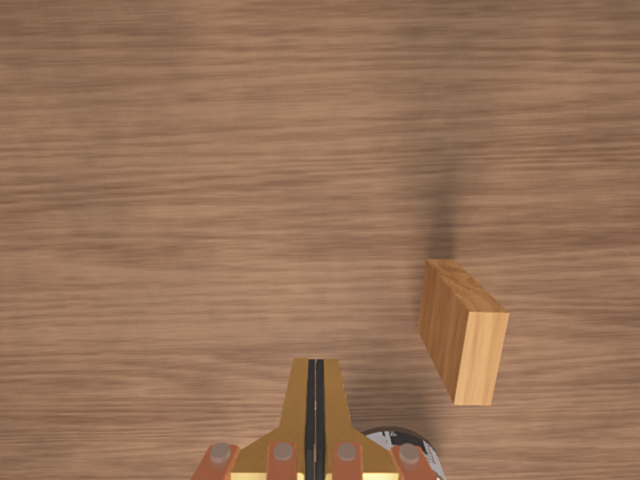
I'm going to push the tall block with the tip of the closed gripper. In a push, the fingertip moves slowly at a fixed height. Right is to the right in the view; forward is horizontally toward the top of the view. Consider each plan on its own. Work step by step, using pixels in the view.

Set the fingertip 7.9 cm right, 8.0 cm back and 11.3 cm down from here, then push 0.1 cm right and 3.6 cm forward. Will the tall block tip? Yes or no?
Center of mass: [454, 323]
Path: [428, 367] to [434, 322]
The push is 0.5 cm up, and the edge of the base is 2.7 cm past the center of mass.
Tipping takes table friction over about 5.4, and most tables have less.
Answer: No

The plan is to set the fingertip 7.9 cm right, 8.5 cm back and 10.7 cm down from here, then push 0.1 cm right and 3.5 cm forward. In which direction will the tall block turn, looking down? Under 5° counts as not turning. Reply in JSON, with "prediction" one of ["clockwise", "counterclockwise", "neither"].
Center of mass: [454, 323]
Path: [429, 377] to [435, 334]
The line of the push goes through the center of mass.
That leaves almost no lever to turn it.
Answer: {"prediction": "neither"}
